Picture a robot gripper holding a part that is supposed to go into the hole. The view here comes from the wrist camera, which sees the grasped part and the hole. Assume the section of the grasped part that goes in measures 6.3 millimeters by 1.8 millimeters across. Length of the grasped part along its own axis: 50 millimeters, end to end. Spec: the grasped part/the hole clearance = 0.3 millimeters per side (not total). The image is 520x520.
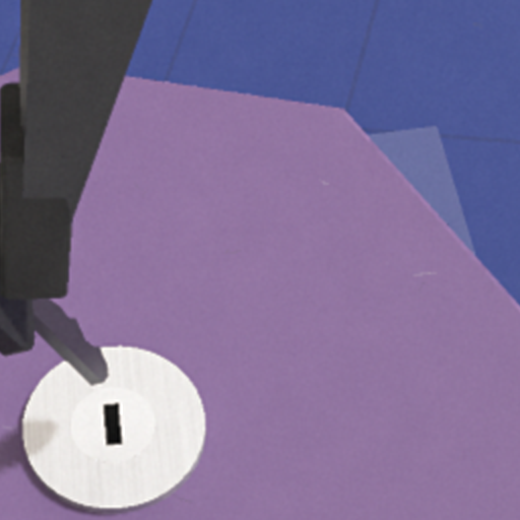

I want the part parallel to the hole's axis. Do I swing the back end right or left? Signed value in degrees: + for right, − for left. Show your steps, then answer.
Tip at (102, 371)
20 mm back along its center line: (49, 317)
If it were straight, that would be at (84, 290)
The difference has a component of 39.9 px left
At about 7.81 px/mm, that's 39.9 / 7.81 = 5.1 mm
Its back end leans asin(5.1 / 20) = 15° that way, so its tip points right
Final answer: 15
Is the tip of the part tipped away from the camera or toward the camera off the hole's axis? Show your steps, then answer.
Tip at (102, 371)
20 mm back along its center line: (49, 317)
If it were straight, that would be at (84, 290)
The difference has a component of 14.5 px toward the camera
At about 6.44 px/mm, that's 14.5 / 6.44 = 2.3 mm
Its back end leans asin(2.3 / 20) = 7° that way, so its tip points away from the camera
Final answer: away
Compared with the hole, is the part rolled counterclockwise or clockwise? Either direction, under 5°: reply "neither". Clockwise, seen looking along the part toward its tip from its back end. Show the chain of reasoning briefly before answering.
Across its tip, its midline runs from (96, 372) to (108, 369)
Matched to the hole, that would run from (96, 372) to (108, 369)
So it's rolled about 0°
Final answer: neither
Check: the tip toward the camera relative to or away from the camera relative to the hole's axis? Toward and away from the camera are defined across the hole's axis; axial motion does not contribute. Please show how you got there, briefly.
Tip at (102, 371), hole at (112, 424)
Gap along the axis ≈ 11.7 mm
Pushed straight in, it lands at (111, 412)
Its miss has a component of 11.7 px away from the camera
Scale that way ≈ 6.05 px/mm
Offset = 11.7 / 6.05 = 1.9 mm
Final answer: away
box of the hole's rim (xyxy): [102, 402, 123, 446]
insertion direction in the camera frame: [0.21, 0.61, 0.77]
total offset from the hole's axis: 2.0 mm
